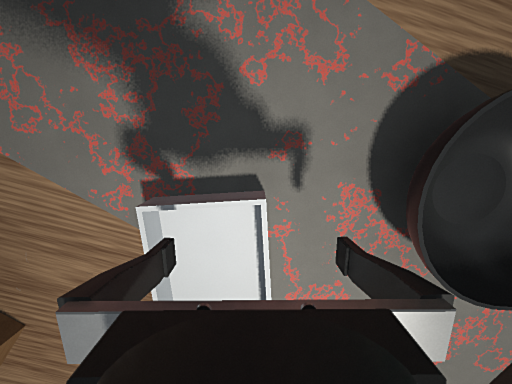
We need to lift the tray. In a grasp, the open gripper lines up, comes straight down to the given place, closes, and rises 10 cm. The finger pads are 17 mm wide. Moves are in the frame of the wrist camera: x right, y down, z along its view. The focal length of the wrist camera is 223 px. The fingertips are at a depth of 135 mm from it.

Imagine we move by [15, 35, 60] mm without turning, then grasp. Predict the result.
It's held firmly, and lifts cleanly.

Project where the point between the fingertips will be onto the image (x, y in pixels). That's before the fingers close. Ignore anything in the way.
[272, 272]

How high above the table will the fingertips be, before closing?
14 mm

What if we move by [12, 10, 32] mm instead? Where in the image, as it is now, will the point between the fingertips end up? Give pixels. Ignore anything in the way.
[271, 253]

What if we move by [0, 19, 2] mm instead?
[255, 280]
